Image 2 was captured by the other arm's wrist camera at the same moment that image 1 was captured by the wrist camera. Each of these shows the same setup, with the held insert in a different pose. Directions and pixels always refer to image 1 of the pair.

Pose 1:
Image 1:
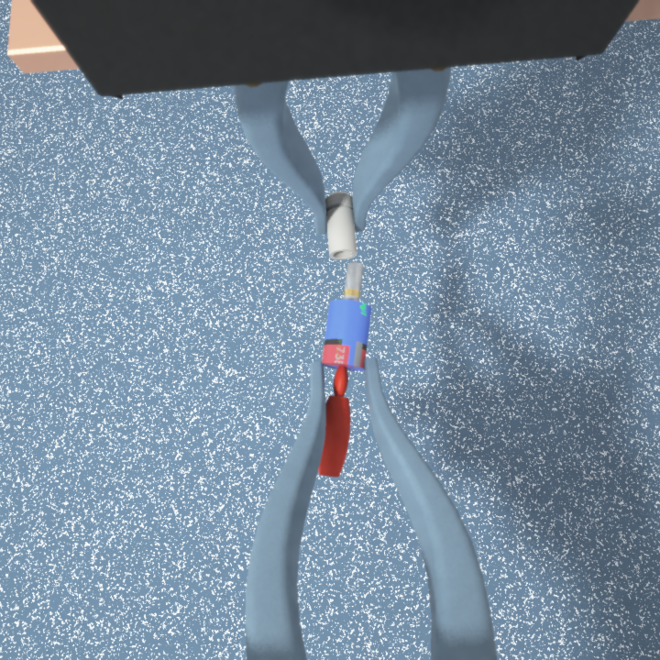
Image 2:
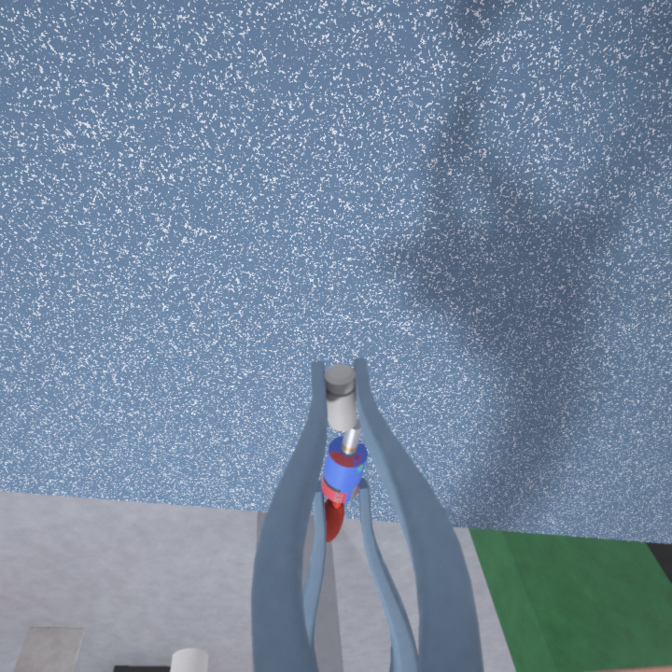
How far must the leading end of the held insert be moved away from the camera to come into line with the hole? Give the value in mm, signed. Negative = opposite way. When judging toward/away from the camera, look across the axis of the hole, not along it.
-2

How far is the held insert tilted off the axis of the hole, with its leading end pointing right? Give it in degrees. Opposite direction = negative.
11

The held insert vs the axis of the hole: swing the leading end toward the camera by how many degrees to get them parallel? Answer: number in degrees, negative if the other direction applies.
0
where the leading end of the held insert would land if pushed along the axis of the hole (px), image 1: (354, 255)
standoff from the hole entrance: 4 mm

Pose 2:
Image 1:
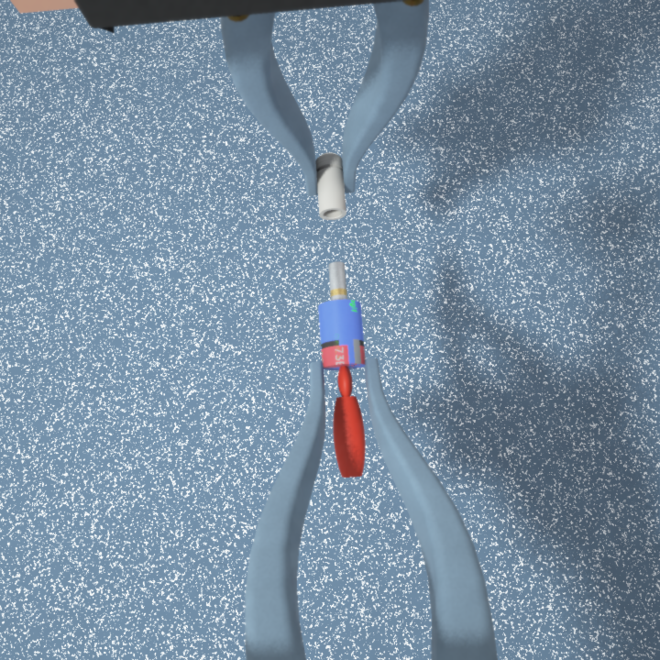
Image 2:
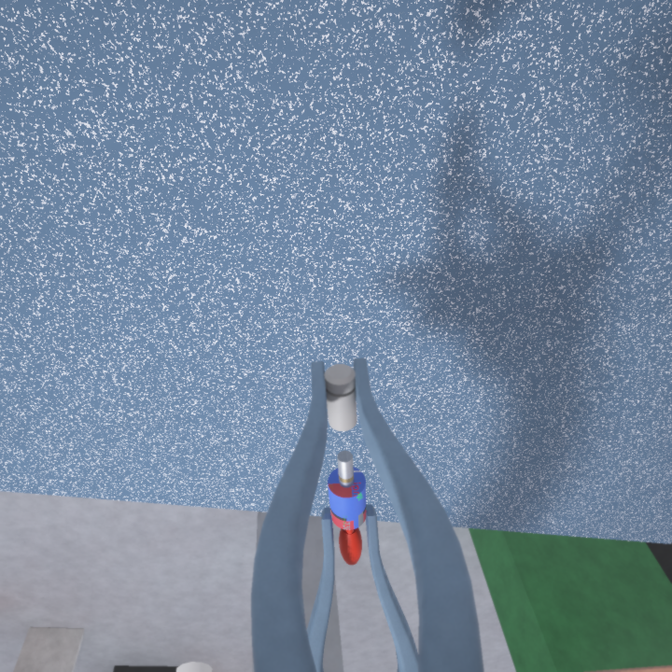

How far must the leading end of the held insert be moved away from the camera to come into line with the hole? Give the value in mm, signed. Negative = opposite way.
0

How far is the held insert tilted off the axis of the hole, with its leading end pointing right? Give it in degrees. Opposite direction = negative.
0

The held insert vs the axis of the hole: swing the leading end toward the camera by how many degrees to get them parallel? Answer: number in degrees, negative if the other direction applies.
0
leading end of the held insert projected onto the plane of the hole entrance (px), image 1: (332, 214)
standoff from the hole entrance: 20 mm
